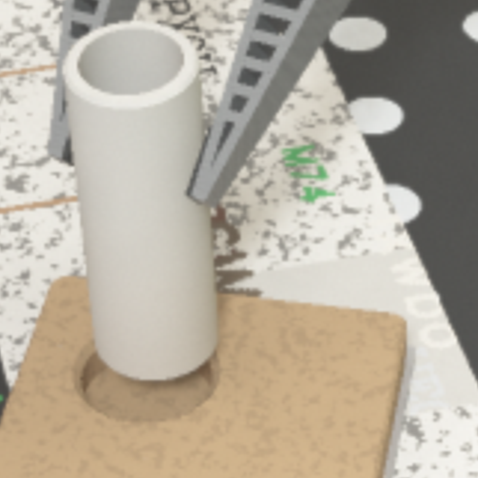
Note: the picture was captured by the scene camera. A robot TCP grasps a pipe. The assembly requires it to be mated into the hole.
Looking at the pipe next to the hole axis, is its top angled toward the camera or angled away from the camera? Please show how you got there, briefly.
If it were straight, the pipe would be seen about 48° from end-on
It's seen about 45° from end-on
Its top leans 48 - 45 = 3° toward the camera, so its bottom points away from the camera
Final answer: toward
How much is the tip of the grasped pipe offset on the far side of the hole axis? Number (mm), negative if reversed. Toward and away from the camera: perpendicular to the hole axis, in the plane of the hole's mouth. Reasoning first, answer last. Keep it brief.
Bottom at (156, 335), hole at (146, 371)
Gap along the axis ≈ 7.2 mm
Pushed straight in, it lands at (157, 357)
Its miss has a component of 13.6 px away from the camera
Scale that way ≈ 2.81 px/mm
Offset = 13.6 / 2.81 = 4.8 mm
Final answer: 4.8
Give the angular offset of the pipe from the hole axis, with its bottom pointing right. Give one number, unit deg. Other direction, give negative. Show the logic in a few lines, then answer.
Bottom at (156, 335)
50 mm back along its center line: (141, 180)
If it were straight, that would be at (149, 173)
The difference has a component of 7.9 px left
At about 4.37 px/mm, that's 7.9 / 4.37 = 1.8 mm
Its top leans asin(1.8 / 50) = 2° that way, so its bottom points right
Final answer: 2
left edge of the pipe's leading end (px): (94, 339)
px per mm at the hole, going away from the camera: 2.8
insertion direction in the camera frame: [0.04, 0.77, 0.63]
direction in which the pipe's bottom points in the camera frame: [0.07, 0.74, 0.67]
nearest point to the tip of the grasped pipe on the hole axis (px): (145, 349)
